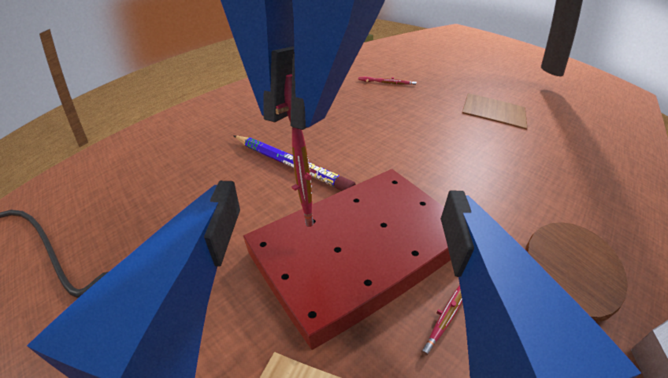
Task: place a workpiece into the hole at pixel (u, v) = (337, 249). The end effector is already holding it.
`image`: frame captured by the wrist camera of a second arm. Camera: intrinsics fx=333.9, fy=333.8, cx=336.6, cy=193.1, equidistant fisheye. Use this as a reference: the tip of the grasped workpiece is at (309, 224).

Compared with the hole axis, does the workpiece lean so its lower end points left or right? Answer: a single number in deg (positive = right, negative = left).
1
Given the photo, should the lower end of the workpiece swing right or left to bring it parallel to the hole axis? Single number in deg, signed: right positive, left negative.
-1
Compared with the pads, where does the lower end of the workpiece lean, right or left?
right
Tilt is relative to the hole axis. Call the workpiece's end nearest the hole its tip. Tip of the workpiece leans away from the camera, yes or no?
No
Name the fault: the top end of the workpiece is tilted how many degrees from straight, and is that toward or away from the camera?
4 degrees away from the camera
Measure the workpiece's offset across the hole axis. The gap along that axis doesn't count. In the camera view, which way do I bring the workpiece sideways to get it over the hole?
To the right
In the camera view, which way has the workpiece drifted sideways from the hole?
To the left
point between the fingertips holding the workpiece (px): (293, 119)
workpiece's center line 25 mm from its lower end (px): (303, 184)
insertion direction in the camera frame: [0.03, 0.77, 0.64]
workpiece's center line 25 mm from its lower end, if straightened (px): (305, 186)
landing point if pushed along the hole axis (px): (312, 250)
